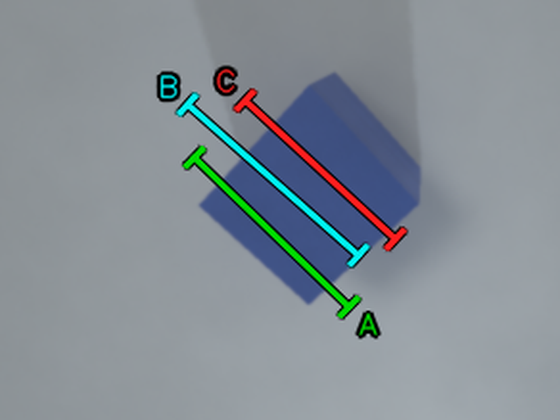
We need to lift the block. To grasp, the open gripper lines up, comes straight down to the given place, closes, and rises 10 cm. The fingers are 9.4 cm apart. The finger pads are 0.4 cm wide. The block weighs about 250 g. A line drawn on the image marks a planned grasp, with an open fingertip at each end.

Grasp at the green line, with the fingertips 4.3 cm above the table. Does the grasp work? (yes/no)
yes
